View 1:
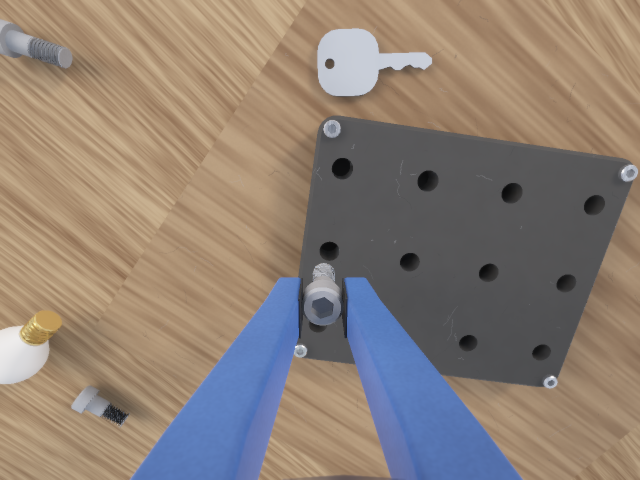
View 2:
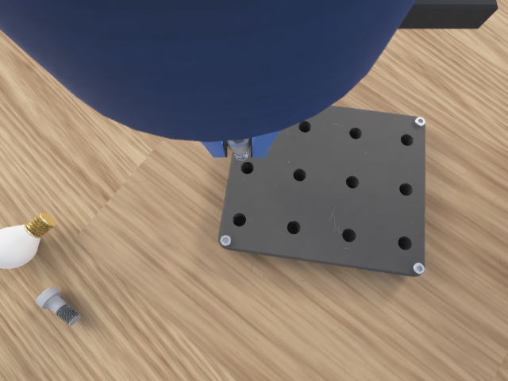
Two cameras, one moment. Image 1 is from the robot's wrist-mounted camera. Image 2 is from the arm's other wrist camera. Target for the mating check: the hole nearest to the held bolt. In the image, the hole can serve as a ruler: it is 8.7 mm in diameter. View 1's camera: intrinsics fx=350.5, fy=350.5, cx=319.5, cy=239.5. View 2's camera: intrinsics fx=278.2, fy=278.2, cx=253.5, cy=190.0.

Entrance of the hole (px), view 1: (329, 251)
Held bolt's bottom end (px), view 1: (323, 272)
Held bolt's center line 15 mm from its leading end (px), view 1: (323, 290)
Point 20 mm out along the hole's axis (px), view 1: (330, 267)
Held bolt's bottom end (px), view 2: (241, 154)
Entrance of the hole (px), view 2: (247, 167)
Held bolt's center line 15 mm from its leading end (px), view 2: (239, 145)
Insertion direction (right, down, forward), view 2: [0.00, 0.22, 0.97]
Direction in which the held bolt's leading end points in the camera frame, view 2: [0.02, 0.20, 0.98]
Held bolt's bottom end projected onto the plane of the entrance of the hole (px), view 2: (243, 168)
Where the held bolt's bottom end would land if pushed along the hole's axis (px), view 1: (323, 251)
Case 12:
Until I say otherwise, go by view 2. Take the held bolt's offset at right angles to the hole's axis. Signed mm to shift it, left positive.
-2.7 mm
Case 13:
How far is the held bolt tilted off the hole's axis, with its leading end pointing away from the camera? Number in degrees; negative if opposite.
1
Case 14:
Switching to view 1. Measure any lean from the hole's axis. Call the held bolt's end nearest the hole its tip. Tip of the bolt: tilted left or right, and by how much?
Right by 2°
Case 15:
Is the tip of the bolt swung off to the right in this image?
Yes.
